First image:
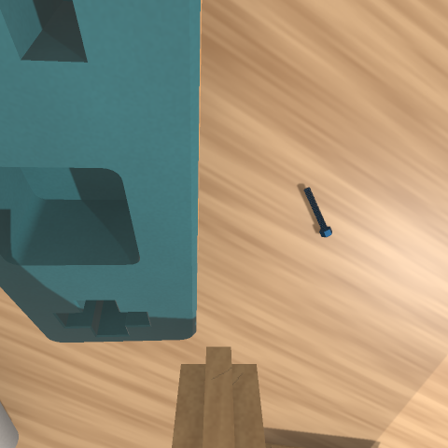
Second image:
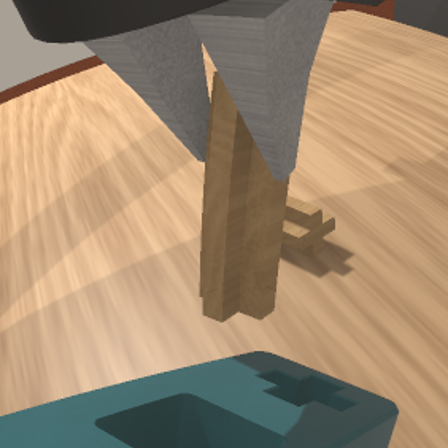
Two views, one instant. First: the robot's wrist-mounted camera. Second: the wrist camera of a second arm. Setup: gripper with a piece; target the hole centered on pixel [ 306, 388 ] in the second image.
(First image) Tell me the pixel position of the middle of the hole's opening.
(104, 320)
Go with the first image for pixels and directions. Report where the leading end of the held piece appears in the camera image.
(218, 371)
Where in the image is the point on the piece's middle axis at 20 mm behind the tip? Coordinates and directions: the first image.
(218, 435)
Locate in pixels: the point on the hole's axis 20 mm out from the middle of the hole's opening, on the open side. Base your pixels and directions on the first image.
(92, 386)
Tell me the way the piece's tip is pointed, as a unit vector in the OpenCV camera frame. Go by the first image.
[0.00, -0.51, 0.86]
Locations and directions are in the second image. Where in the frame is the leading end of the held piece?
(236, 303)
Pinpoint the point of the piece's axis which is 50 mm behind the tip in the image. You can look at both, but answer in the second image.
(248, 153)
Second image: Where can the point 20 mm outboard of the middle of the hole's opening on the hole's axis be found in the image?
(323, 322)
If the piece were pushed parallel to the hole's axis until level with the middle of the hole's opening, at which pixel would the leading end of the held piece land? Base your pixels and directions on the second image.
(227, 344)
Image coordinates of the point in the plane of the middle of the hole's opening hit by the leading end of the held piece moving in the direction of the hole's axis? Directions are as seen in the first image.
(216, 330)
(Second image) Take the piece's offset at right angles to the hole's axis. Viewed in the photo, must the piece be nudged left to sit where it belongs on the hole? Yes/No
No
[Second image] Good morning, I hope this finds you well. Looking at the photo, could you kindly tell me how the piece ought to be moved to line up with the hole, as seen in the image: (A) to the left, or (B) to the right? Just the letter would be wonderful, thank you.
B
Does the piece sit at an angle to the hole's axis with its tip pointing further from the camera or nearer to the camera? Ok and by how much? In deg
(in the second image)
Further, 19 degrees
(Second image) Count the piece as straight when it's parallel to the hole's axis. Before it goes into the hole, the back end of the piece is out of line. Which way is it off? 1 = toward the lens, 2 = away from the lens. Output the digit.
1
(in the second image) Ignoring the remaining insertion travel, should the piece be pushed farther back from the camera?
No.
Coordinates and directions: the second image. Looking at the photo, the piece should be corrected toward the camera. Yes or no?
Yes
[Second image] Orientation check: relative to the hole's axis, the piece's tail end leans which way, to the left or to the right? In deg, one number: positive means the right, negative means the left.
-7
